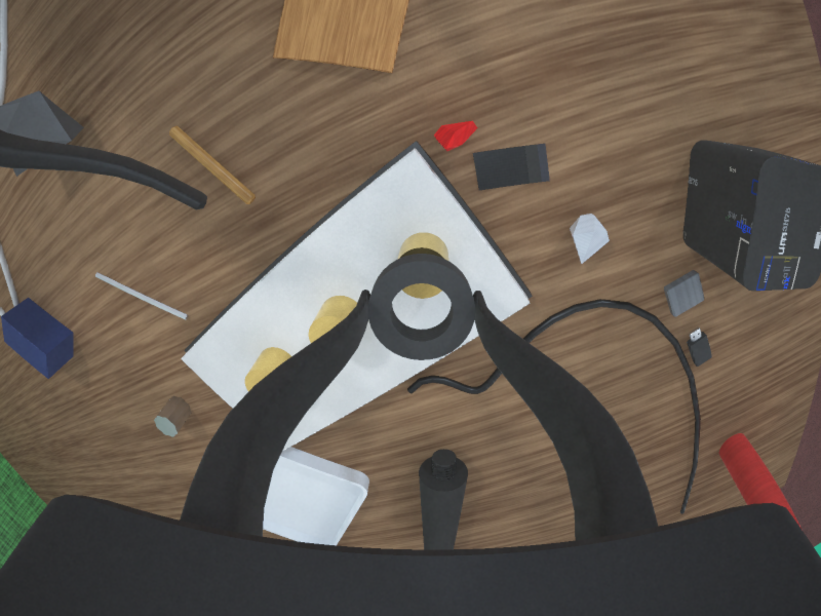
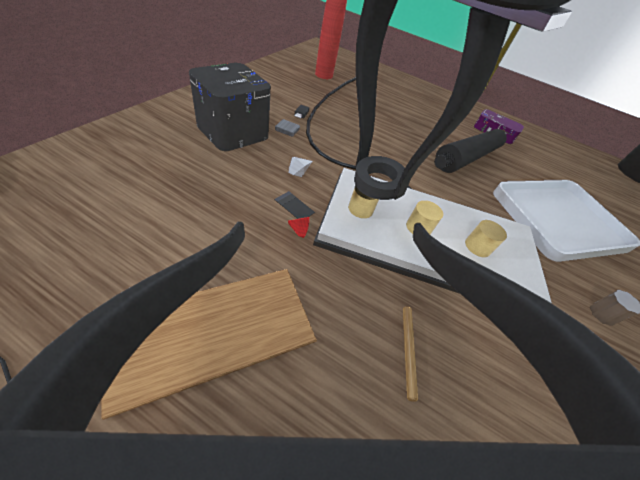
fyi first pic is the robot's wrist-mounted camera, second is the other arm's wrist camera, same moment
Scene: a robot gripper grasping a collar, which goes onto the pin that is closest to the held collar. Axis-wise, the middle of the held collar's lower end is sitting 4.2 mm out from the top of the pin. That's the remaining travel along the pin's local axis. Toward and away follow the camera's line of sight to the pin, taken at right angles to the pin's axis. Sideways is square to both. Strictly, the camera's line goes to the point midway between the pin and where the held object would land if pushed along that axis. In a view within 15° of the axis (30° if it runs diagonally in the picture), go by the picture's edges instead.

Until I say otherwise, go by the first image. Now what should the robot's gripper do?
Tilt the collar's rear end 4.6° away from the camera, pivoting on its leading end. Move the collar 1 mm left and 11 mm toward the camera. Then guide it straight on.
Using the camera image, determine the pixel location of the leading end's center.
(421, 302)
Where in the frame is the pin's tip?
(421, 273)
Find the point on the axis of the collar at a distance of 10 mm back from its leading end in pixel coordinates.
(421, 312)
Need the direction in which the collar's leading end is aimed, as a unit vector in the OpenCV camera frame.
[0.03, -0.39, 0.92]
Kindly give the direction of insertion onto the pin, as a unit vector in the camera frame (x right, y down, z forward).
[0.07, -0.46, 0.89]
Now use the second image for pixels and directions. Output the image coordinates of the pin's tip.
(368, 190)
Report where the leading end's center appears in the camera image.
(379, 182)
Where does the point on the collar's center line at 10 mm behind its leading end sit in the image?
(382, 172)
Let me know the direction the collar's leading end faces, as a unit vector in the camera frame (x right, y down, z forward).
[-0.08, 0.64, 0.77]
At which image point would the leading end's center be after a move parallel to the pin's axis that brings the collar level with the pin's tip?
(377, 186)
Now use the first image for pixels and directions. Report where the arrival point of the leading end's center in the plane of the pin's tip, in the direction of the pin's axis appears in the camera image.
(422, 298)
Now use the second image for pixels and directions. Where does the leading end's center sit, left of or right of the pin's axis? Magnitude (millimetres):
right, 6 mm
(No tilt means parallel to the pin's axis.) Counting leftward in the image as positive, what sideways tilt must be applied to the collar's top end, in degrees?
-4.4°
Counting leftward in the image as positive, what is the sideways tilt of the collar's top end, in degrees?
4.4°
